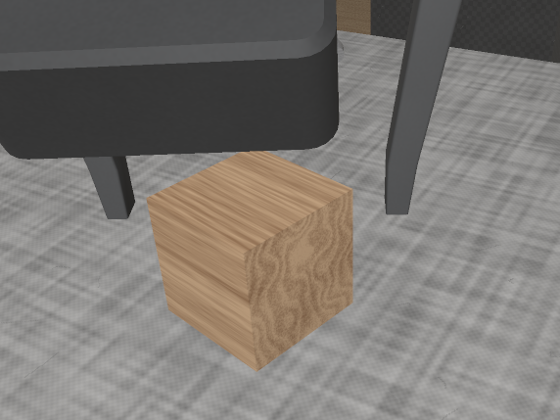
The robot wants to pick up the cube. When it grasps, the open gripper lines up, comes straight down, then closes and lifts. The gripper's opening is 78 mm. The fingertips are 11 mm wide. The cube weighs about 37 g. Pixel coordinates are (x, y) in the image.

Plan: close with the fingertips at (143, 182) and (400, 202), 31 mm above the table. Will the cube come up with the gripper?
No.
